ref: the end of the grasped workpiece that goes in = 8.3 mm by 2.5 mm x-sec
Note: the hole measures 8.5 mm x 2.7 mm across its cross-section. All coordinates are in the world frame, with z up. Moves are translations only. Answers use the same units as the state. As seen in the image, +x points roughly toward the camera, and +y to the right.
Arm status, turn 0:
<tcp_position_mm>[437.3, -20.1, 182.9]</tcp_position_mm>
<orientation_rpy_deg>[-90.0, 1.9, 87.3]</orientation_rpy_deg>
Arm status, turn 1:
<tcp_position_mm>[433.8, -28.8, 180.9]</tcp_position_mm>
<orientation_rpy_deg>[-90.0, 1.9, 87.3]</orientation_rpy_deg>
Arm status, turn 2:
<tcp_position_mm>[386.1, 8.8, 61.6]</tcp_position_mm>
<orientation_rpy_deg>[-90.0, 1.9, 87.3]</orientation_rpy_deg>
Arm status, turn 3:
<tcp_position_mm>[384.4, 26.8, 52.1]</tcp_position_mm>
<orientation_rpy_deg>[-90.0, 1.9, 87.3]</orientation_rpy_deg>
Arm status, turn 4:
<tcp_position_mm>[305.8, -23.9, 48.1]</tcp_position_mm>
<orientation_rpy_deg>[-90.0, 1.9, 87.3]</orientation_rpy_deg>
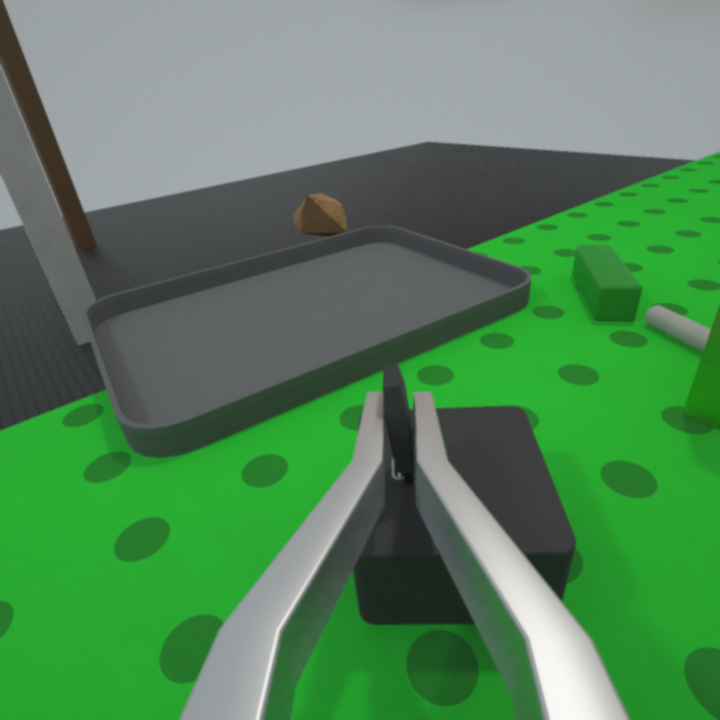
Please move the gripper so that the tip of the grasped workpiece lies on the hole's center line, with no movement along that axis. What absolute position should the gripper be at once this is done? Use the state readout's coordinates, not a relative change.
[302.4, -26.5, 48.1]
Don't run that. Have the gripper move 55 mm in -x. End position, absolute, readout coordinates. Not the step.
[250.8, -23.9, 48.1]
